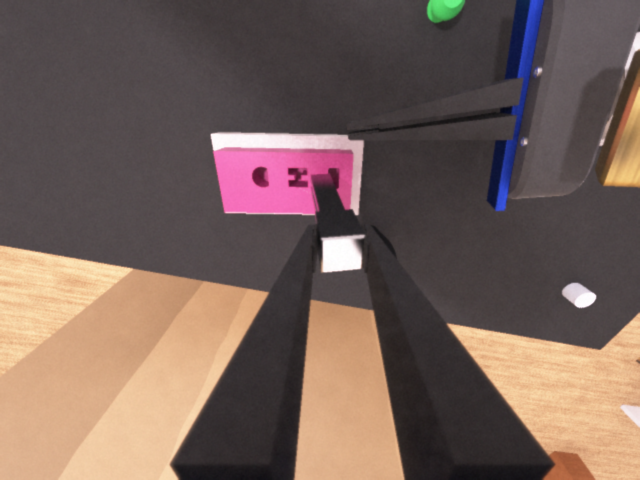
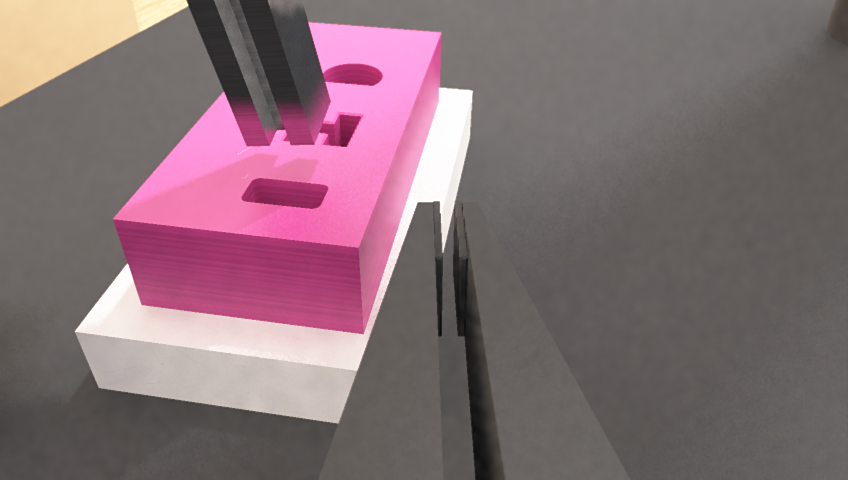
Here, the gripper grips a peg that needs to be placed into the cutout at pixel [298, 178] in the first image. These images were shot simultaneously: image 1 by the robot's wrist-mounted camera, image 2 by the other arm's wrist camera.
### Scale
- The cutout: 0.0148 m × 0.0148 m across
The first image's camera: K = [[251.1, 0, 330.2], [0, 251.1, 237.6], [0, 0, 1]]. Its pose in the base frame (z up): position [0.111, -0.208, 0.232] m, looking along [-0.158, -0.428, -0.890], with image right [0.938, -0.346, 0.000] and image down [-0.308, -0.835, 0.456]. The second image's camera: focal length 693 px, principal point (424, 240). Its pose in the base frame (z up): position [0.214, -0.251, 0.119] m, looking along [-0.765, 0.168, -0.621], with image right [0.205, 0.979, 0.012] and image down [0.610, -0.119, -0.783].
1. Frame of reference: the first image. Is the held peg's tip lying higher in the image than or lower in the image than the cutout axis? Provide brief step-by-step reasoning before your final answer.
Tip at (320, 183), cutout at (298, 178)
Gap along the axis ≈ 10.2 mm
Pushed straight in, it lands at (320, 179)
Its miss has a component of 1.9 px down in the image
Scale that way ≈ 1.3 px/mm
Offset = 1.9 / 1.3 = 1.5 mm
Answer: lower

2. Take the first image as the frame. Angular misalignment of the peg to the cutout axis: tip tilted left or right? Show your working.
Tip at (320, 183)
50 mm back along its center line: (330, 217)
If it were straight, that would be at (316, 206)
The difference has a component of 13.8 px right
At about 1.77 px/mm, that's 13.8 / 1.77 = 7.8 mm
Its rear end leans asin(7.8 / 50) = 9° that way, so its tip points left
Answer: left

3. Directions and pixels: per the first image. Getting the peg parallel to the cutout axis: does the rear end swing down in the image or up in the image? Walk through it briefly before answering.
Tip at (320, 183)
50 mm back along its center line: (330, 217)
If it were straight, that would be at (316, 206)
The difference has a component of 10.9 px down in the image
At about 1.66 px/mm, that's 10.9 / 1.66 = 6.6 mm
Its rear end leans asin(6.6 / 50) = 8° that way, so its tip points up in the image
Answer: up

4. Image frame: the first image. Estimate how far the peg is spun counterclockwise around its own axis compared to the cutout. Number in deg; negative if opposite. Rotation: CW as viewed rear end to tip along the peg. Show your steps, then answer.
Across its tip, its midline runs from (310, 183) to (329, 182)
Matched to the cutout, that would run from (310, 183) to (329, 183)
So it's rolled about 1° counterclockwise
Answer: 1
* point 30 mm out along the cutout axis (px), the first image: (292, 189)
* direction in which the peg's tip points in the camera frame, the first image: [-0.16, -0.56, 0.81]
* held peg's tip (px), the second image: (289, 123)
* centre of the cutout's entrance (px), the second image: (323, 126)
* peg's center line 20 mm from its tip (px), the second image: (259, 35)
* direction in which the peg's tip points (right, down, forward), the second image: [0.14, 0.68, 0.71]
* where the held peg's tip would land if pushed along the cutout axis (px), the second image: (295, 166)

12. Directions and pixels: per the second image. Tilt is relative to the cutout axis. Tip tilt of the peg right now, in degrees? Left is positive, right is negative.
-10°

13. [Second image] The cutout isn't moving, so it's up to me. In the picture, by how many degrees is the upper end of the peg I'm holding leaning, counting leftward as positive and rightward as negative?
10°
